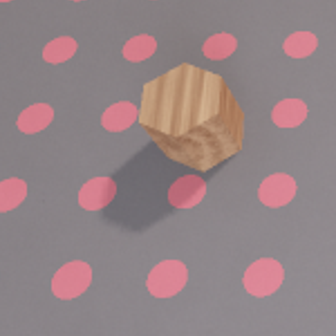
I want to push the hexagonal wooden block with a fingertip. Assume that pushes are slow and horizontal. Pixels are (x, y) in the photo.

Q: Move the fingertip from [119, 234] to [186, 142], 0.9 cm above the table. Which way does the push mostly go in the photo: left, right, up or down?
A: up

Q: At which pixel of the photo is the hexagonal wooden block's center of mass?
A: [194, 118]

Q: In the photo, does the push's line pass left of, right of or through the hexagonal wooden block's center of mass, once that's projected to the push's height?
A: Through it

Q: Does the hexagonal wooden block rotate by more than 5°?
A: No.
